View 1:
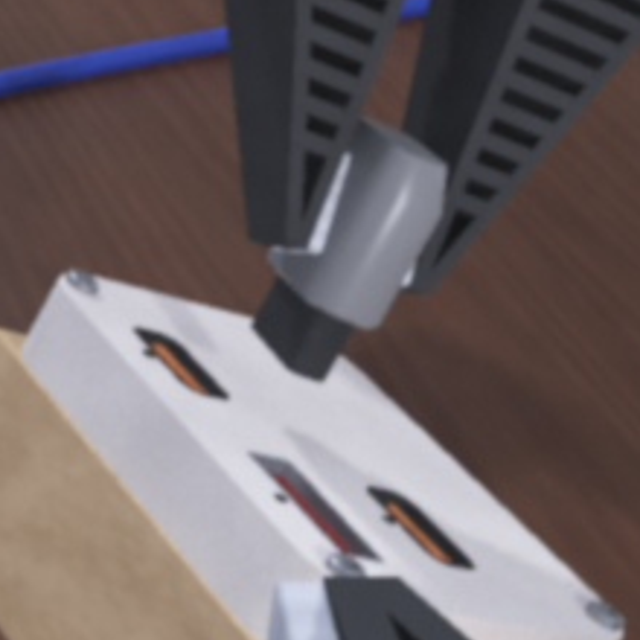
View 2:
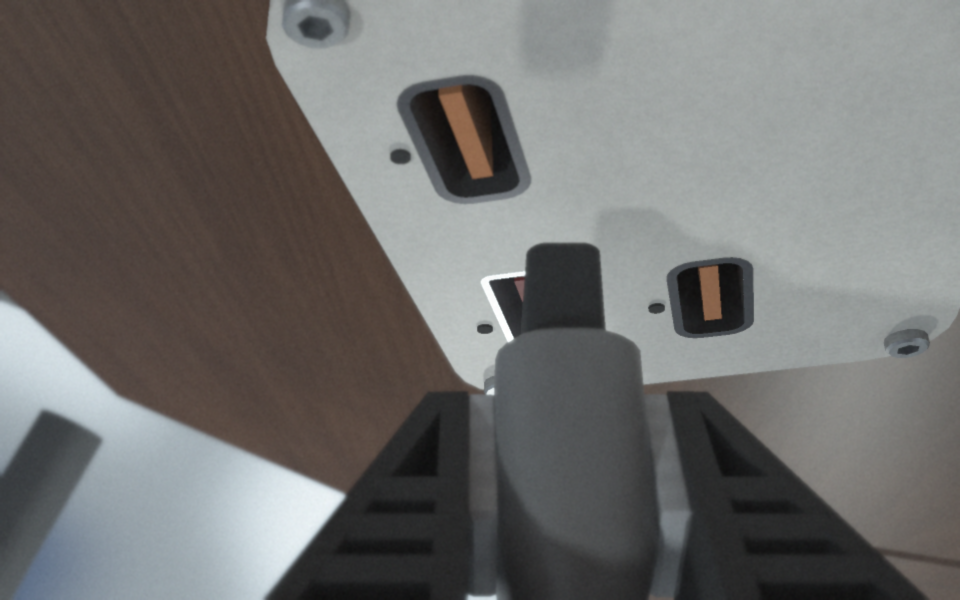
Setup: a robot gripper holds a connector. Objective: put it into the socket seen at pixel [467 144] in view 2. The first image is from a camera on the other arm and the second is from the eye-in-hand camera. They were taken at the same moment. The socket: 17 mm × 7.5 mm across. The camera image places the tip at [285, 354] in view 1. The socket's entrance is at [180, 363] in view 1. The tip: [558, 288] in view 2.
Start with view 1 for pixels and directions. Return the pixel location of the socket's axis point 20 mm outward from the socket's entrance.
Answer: [247, 248]
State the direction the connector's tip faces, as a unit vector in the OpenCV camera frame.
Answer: [-0.40, 0.85, 0.35]
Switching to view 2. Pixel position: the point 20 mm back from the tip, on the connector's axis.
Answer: [568, 482]
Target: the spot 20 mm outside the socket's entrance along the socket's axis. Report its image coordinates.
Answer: [470, 334]
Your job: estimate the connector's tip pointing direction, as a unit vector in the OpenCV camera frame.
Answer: [0.00, -0.85, 0.52]
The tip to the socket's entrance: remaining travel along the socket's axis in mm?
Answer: 10.1 mm
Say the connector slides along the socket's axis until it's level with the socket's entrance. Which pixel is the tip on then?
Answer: [553, 202]
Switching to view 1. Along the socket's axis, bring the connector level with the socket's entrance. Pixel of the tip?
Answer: [251, 412]
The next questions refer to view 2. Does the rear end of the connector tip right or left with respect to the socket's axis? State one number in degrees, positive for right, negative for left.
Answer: -1
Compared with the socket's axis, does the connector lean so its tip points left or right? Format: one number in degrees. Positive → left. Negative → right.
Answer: -1
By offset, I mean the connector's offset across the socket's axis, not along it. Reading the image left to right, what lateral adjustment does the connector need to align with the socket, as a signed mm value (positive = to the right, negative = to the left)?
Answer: -8.2 mm
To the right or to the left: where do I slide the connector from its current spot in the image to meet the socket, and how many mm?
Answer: To the left, 8.2 mm
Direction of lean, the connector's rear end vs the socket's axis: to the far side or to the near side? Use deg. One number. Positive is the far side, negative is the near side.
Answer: -3
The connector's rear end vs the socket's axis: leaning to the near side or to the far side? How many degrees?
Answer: 3° to the near side
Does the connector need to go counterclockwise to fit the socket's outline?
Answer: Yes
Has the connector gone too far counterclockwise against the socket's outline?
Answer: No
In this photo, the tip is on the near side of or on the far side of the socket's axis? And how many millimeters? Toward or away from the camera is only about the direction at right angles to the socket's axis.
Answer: 10.1 mm to the far side
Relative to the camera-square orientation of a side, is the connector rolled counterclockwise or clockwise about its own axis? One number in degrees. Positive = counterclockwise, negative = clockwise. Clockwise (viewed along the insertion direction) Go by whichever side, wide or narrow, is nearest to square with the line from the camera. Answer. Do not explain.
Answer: -5
